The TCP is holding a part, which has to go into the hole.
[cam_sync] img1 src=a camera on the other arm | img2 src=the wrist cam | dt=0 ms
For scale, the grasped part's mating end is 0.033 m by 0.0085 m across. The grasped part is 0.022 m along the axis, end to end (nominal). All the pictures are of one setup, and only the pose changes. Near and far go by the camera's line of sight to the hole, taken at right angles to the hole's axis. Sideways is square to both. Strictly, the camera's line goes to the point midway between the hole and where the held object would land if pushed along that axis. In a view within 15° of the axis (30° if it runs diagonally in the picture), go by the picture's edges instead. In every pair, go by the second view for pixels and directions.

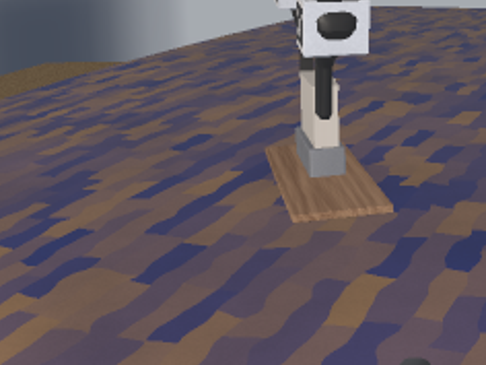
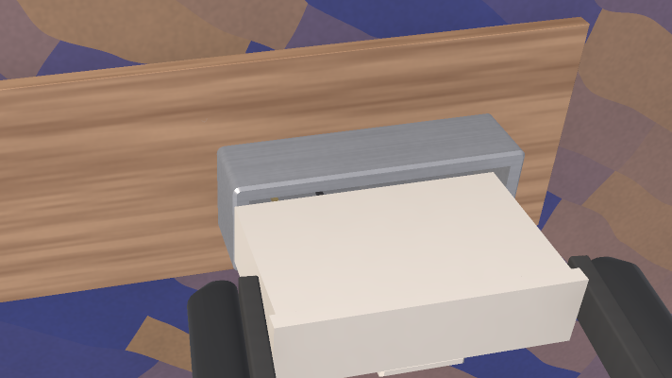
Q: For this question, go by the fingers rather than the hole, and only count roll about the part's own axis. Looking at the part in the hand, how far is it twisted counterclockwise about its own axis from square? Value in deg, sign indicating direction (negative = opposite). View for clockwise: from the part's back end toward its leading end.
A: 0
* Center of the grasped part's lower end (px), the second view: [362, 215]
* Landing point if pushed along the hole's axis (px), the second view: [362, 214]

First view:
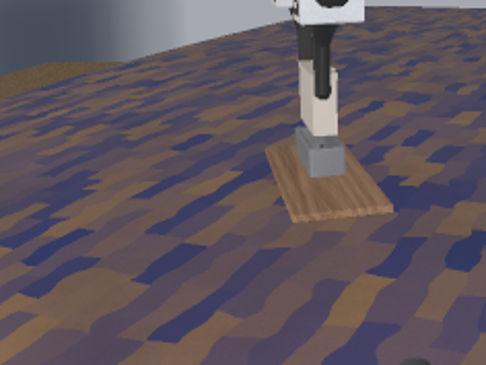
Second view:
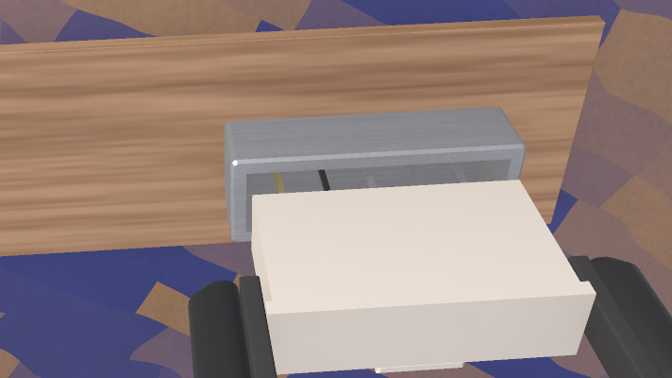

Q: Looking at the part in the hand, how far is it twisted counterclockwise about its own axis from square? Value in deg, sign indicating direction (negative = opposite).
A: 0
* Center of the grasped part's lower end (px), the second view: [382, 213]
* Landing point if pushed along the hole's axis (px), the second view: [376, 196]

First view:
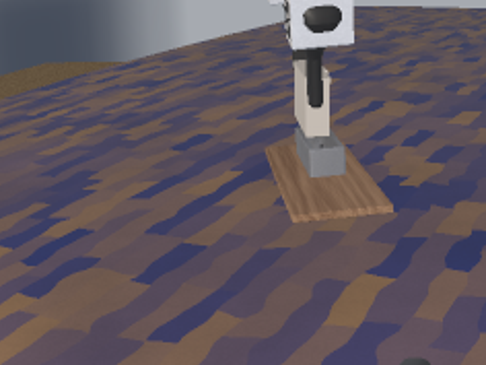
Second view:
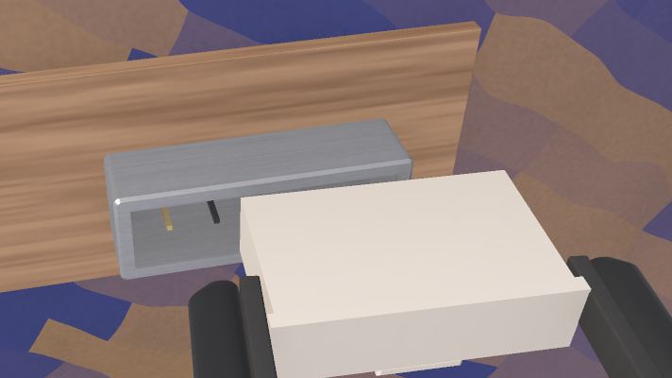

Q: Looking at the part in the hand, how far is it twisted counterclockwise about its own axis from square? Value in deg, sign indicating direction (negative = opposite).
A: 0
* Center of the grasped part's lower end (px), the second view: [370, 209]
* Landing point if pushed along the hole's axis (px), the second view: [365, 201]
